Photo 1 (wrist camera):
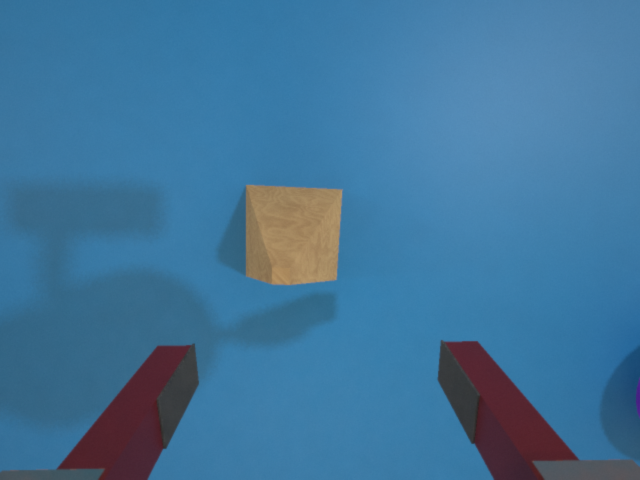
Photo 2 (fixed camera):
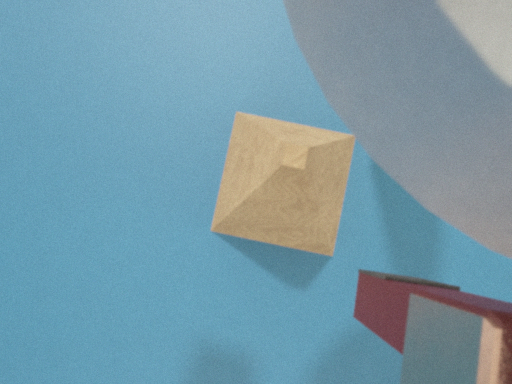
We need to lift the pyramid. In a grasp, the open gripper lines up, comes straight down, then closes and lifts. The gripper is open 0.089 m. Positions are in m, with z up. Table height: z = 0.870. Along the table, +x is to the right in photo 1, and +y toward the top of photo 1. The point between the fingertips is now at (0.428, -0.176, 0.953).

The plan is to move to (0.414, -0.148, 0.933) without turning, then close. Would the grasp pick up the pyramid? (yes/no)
yes

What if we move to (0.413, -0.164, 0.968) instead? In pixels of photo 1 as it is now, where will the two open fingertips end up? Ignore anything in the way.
(133, 359) and (413, 355)

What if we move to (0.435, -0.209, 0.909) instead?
(245, 370) and (418, 368)
